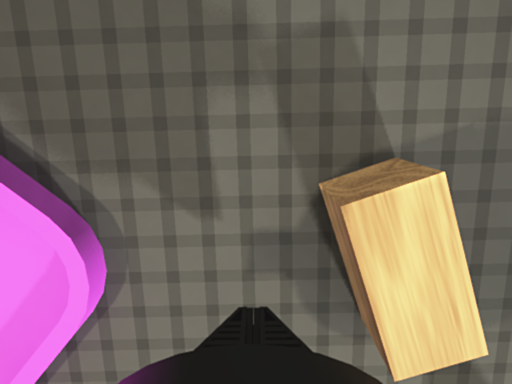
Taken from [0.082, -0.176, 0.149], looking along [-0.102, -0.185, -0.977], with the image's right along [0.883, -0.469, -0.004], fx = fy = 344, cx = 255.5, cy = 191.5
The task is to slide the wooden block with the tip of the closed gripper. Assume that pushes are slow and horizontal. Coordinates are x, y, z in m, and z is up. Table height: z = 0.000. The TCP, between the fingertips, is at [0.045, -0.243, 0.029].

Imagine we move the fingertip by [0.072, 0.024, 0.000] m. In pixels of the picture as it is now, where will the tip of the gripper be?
[400, 178]

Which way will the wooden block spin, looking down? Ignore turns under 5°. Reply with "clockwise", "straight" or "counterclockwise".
clockwise

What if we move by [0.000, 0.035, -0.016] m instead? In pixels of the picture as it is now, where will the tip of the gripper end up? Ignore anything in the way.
[214, 228]
